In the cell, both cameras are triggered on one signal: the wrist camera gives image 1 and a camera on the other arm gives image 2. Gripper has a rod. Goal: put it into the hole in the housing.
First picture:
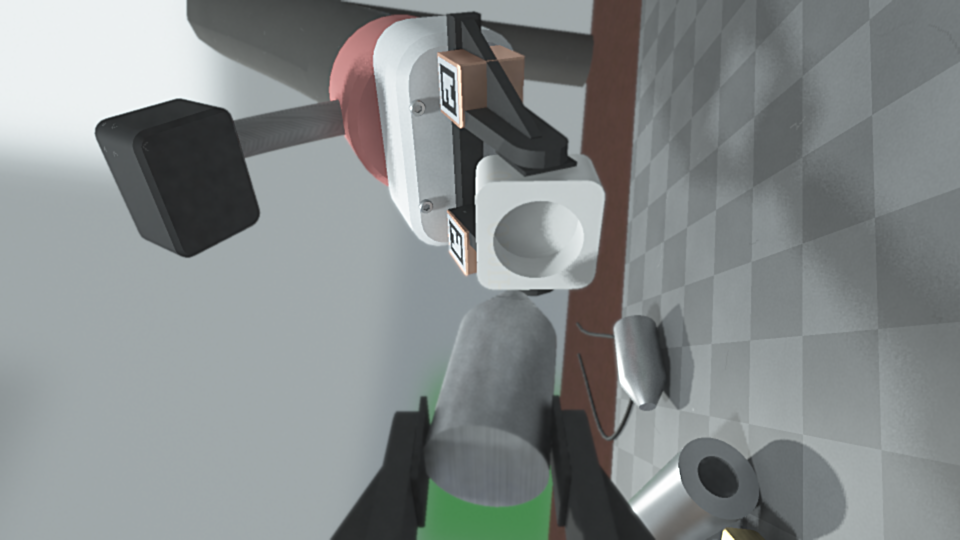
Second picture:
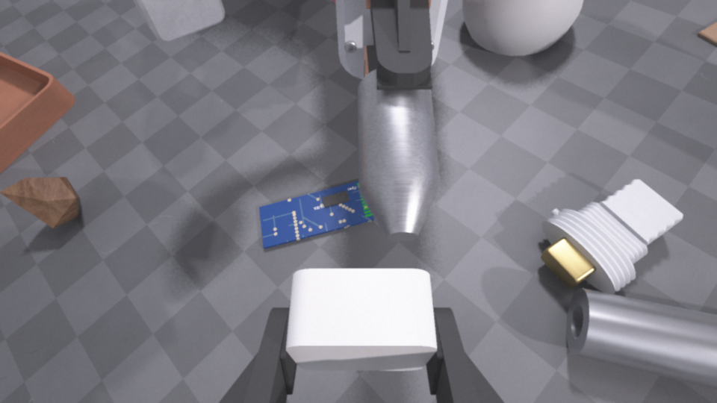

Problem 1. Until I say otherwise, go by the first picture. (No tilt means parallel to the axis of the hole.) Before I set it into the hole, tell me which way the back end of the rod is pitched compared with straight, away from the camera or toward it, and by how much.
Toward the camera by 2°

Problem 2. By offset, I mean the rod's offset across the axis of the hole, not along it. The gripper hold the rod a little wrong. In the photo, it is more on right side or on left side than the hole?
Left side

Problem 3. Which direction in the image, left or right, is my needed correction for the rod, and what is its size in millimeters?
Right, 7.6 mm

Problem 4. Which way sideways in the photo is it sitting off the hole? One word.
left

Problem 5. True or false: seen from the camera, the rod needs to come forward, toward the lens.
True

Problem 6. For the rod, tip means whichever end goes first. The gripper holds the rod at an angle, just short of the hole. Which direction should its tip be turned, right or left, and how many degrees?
Left, 9 degrees
